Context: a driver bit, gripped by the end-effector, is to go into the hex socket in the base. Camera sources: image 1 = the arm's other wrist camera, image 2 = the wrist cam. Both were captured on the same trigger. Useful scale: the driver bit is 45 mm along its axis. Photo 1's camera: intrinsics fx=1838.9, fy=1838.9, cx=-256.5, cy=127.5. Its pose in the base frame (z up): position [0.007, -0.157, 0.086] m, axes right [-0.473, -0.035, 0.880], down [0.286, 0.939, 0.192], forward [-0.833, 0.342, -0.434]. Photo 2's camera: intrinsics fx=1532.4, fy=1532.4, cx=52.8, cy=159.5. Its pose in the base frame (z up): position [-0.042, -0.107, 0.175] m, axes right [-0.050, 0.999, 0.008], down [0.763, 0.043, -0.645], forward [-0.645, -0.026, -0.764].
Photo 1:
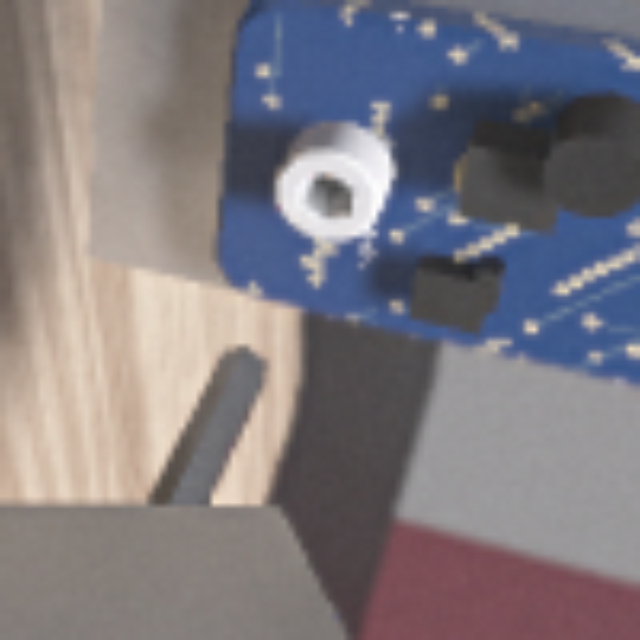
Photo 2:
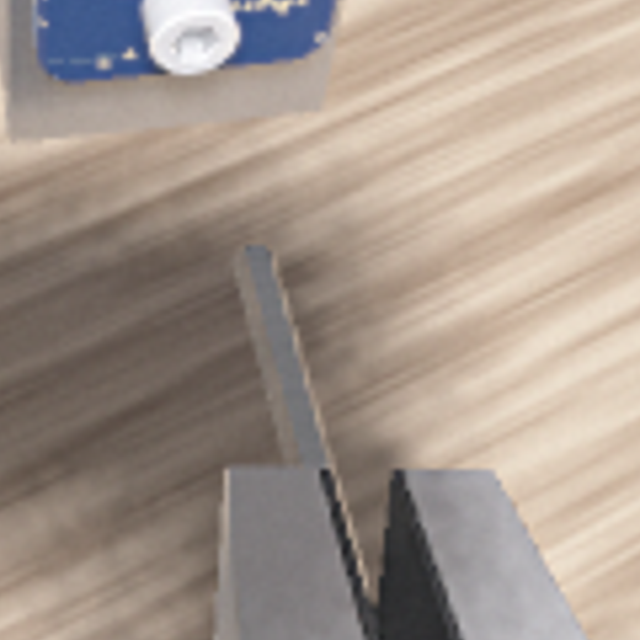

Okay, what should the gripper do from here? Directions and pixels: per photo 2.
It's lined up and straight, so guide it straight in.
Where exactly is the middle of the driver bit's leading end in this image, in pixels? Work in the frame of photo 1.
[245, 364]
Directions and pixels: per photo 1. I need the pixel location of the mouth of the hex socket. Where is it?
[325, 197]
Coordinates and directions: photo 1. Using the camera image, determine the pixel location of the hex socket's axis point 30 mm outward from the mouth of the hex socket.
[235, 386]
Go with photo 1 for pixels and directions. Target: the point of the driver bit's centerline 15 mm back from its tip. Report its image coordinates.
[190, 478]
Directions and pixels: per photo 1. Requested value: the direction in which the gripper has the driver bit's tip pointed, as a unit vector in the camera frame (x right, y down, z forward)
[0.47, -0.45, 0.76]
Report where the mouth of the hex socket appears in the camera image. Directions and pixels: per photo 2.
[195, 45]
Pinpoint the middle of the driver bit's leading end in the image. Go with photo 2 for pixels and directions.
[252, 255]
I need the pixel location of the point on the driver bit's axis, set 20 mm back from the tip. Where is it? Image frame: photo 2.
[304, 446]
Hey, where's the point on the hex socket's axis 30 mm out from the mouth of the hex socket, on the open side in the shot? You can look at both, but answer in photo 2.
[261, 279]
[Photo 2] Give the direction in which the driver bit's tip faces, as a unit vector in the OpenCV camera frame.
[-0.13, -0.76, 0.64]
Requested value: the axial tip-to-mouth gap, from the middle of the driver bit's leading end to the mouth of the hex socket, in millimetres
27 mm
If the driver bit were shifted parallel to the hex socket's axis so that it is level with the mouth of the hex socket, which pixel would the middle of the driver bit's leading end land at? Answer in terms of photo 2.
[193, 45]
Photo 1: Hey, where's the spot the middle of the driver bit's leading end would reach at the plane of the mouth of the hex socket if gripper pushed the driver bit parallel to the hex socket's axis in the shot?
[325, 196]
